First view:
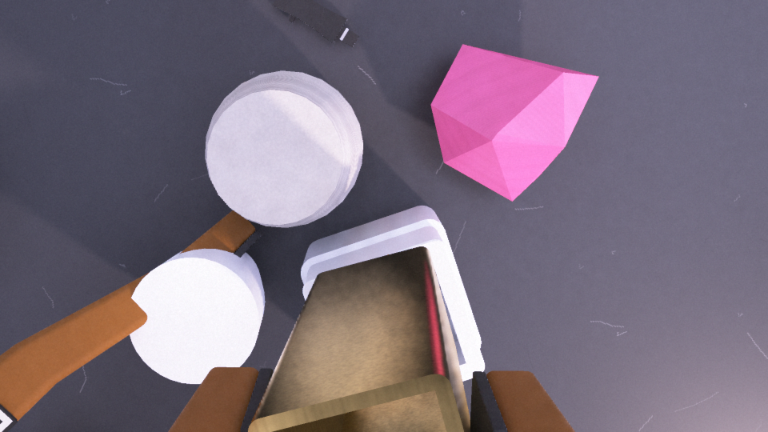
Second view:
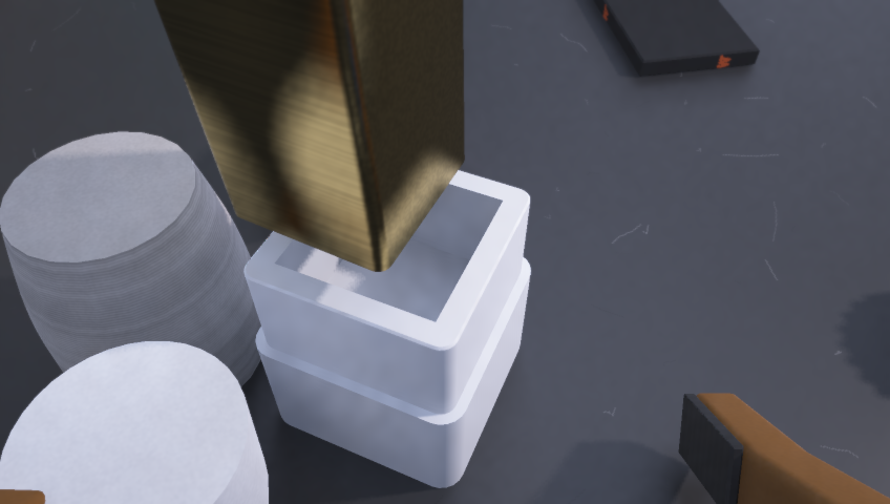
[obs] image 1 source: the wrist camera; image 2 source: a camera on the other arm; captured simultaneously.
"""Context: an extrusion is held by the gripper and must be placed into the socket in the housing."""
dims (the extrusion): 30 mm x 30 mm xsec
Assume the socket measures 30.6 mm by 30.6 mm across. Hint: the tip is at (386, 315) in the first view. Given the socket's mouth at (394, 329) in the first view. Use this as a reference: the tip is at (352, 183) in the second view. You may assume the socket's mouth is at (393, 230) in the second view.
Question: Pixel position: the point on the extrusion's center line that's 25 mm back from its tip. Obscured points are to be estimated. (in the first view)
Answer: (383, 346)

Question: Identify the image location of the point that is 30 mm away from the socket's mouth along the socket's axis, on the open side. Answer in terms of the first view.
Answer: (399, 367)

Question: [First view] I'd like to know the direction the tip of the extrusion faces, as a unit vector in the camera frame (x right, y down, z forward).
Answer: [0.02, -0.16, 0.99]

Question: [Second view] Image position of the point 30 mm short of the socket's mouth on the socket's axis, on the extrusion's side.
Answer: (382, 92)

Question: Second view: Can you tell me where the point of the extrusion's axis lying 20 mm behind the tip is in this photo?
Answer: (335, 89)

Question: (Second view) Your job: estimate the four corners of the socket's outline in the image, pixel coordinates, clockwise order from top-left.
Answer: (359, 156), (503, 200), (435, 322), (274, 263)

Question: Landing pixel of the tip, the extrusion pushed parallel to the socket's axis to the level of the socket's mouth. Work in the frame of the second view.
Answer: (357, 220)

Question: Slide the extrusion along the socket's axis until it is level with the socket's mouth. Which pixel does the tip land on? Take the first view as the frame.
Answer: (385, 305)

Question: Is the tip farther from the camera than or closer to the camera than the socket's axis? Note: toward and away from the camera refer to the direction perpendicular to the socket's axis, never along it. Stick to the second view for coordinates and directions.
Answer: farther

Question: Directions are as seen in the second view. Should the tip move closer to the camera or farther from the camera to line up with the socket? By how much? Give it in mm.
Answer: 3.5 mm closer

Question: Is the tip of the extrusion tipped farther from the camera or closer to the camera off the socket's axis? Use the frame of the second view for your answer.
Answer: farther

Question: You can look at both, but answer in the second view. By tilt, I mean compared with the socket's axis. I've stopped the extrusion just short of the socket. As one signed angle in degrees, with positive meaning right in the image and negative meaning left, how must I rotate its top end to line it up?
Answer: 2.1°

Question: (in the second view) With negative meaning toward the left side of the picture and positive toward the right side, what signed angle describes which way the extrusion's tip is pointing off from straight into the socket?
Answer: +2.1°

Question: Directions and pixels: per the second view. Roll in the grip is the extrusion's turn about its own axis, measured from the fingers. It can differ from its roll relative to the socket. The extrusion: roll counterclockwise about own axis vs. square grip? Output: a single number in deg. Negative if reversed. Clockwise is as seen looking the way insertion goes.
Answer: 16.8

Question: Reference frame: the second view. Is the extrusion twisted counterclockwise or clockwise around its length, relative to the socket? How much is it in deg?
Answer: 3.2° clockwise

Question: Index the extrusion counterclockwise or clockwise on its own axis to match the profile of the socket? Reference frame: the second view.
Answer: counterclockwise
